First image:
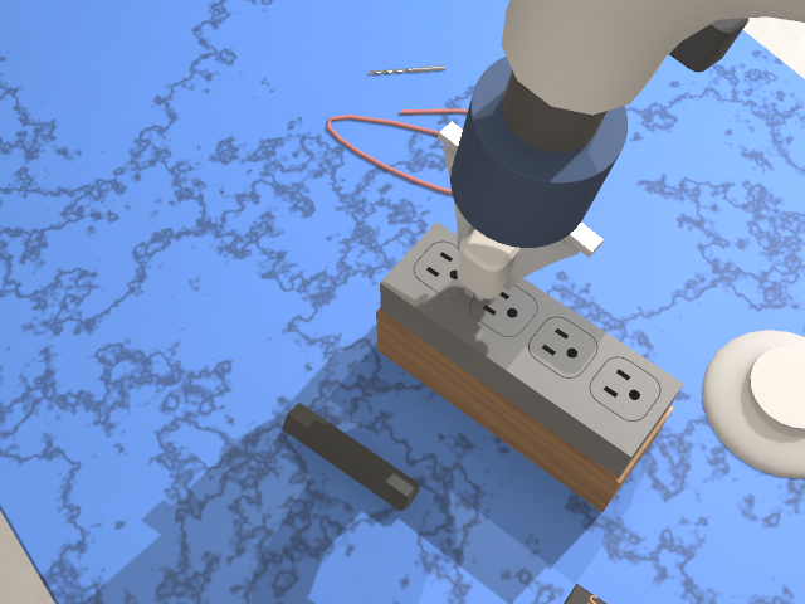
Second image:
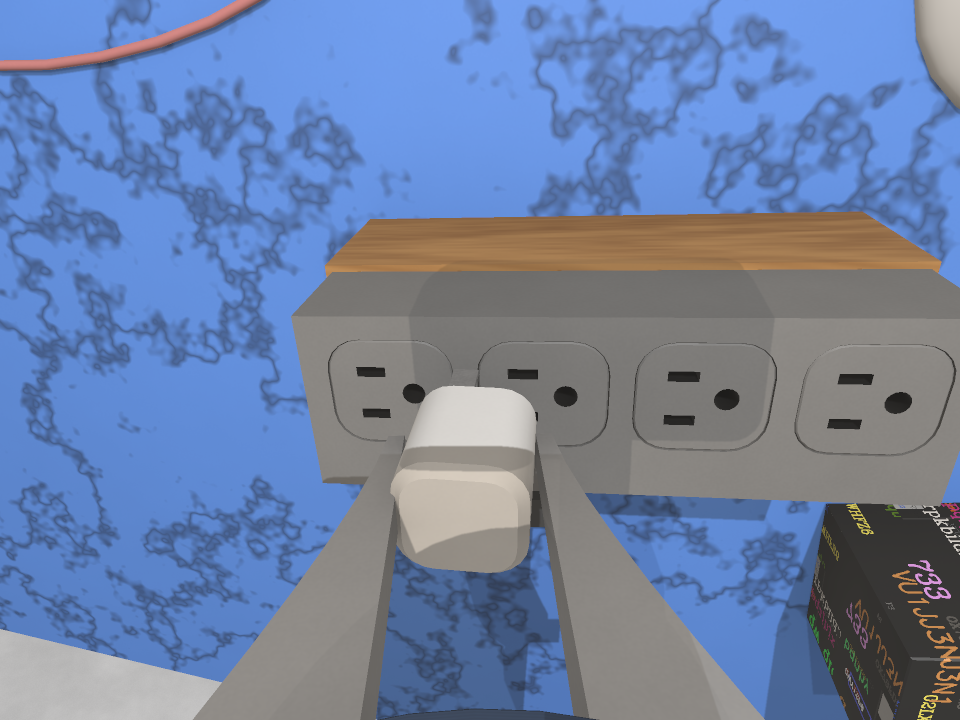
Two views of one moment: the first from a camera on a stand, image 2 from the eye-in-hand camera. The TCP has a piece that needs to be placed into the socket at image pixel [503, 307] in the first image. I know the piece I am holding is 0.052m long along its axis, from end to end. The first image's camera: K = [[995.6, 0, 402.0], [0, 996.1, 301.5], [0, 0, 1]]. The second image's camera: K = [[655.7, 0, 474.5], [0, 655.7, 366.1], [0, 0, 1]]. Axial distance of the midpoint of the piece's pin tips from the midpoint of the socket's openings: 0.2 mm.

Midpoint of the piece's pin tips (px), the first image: [483, 292]
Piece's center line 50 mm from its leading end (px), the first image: [490, 244]
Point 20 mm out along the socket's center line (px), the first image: [507, 289]
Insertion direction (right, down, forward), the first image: [0.00, 0.48, 0.88]
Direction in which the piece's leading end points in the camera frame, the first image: [0.00, 0.48, 0.88]
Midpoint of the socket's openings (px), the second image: [542, 396]
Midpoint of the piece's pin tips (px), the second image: [486, 393]
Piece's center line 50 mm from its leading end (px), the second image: [459, 521]
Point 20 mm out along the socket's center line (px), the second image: [540, 439]
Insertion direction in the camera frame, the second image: [0.12, -0.46, 0.88]
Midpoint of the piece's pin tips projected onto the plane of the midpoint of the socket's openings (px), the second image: [486, 393]
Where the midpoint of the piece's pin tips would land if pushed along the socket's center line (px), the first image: [483, 292]

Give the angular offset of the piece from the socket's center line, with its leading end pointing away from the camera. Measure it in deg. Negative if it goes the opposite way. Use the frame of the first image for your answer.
0

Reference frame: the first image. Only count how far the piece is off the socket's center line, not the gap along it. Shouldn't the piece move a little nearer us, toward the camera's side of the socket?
Yes

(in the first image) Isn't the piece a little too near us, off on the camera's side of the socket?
No
